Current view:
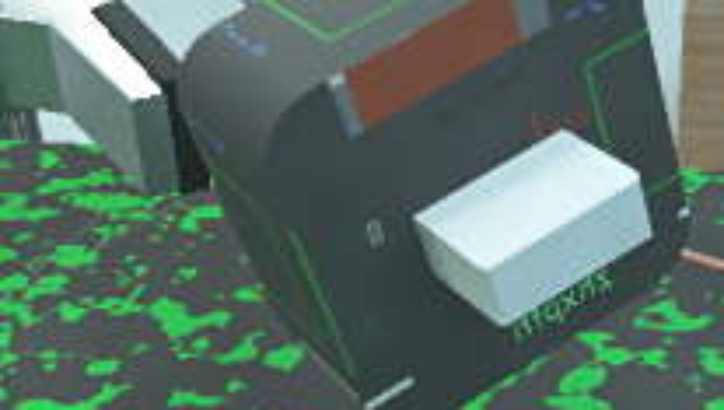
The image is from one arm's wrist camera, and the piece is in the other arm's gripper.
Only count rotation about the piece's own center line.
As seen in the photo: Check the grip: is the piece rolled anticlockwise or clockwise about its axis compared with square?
anticlockwise
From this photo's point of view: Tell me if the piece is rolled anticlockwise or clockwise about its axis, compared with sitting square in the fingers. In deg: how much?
anticlockwise, 13.9 degrees
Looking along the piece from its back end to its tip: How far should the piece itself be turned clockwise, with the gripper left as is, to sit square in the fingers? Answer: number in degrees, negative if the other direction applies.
-13.9
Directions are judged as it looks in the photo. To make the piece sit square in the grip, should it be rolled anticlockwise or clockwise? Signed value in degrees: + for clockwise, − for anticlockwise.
13.9
